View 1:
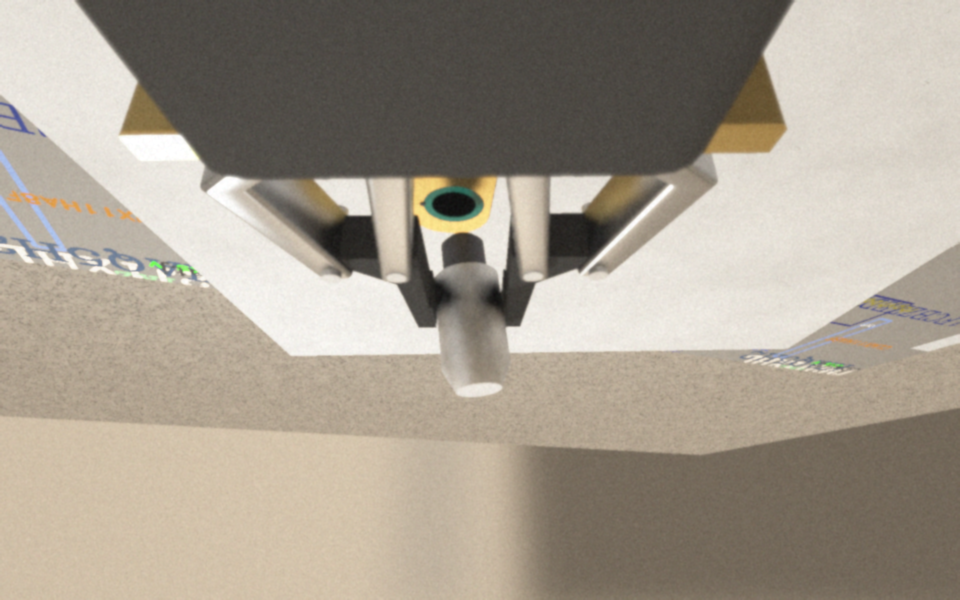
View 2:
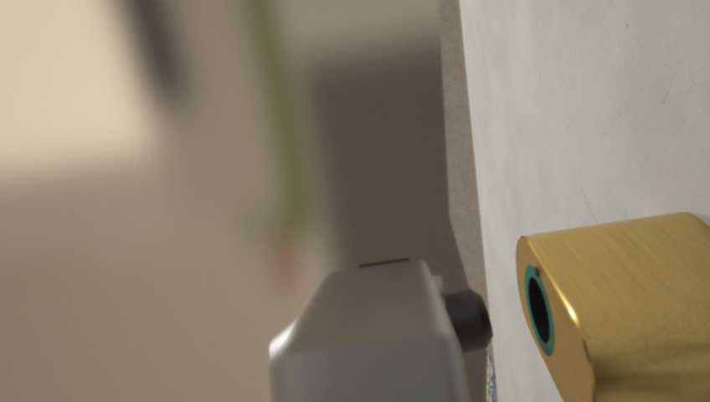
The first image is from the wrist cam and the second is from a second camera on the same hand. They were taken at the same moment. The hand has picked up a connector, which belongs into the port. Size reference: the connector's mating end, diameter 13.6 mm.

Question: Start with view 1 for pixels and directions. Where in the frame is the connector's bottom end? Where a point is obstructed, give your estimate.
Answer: [461, 240]
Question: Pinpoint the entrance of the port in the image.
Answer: [453, 205]
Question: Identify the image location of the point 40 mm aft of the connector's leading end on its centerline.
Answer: [475, 359]
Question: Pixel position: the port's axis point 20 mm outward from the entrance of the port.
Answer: [453, 260]
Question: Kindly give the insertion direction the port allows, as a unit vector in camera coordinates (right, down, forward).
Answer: [-0.01, -0.91, 0.41]
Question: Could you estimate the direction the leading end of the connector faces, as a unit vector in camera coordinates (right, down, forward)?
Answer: [-0.11, -0.90, 0.43]
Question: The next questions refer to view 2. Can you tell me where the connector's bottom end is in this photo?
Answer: [486, 315]
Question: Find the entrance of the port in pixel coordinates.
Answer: [538, 309]
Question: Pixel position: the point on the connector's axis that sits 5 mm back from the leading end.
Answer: [464, 320]
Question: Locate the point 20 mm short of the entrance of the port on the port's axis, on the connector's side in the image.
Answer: [445, 322]
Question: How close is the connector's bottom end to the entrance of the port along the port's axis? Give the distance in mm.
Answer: 10.4 mm
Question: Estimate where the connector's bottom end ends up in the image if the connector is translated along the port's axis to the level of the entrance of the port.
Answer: [533, 308]
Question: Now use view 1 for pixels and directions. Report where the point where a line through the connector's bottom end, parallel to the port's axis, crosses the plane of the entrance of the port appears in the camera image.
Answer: [461, 212]
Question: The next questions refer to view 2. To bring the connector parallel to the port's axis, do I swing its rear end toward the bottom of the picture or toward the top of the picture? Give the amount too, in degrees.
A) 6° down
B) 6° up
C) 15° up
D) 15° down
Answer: B
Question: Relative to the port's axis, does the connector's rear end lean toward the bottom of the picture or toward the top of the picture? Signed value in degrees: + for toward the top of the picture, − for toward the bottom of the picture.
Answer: -6
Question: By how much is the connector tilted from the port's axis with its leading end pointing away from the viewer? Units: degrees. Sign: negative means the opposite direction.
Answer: -2
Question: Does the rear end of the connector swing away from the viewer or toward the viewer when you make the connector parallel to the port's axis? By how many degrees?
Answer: Toward, 2°
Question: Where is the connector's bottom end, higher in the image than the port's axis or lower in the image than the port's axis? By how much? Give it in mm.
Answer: Higher, 0.3 mm
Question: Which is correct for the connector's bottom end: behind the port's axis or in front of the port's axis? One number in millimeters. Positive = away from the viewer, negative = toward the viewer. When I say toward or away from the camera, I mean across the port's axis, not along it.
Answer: +4.8
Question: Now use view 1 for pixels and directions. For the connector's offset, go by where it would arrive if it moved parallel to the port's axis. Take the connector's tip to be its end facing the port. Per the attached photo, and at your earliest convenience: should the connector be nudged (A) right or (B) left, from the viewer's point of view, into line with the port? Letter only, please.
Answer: B
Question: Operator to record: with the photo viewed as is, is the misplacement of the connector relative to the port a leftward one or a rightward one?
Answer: Rightward
